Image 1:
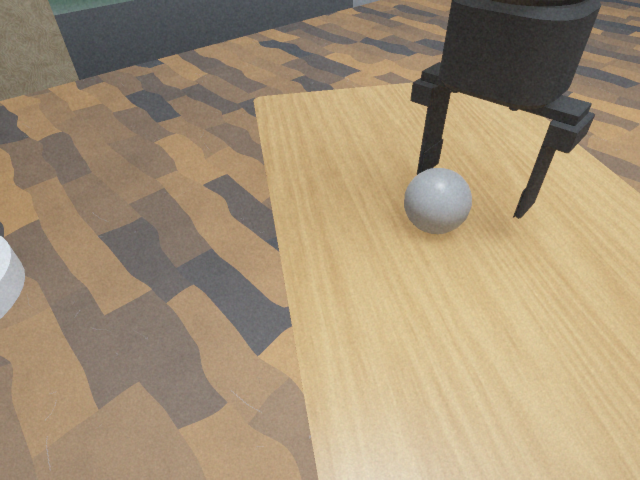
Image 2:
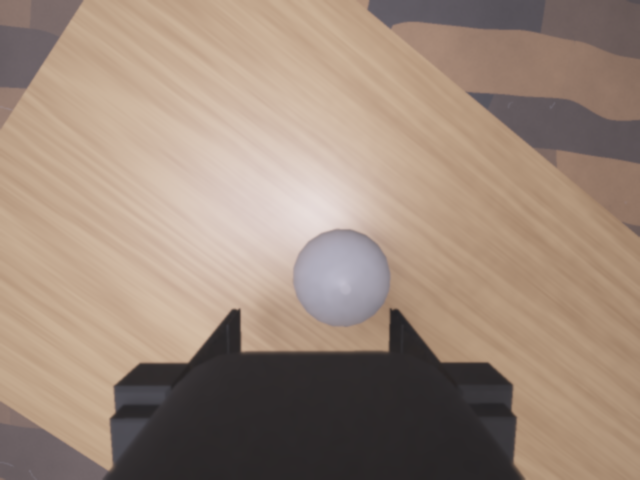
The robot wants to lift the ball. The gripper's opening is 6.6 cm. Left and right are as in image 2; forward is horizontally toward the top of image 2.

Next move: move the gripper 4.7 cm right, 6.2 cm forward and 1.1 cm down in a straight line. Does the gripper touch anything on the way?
Yes
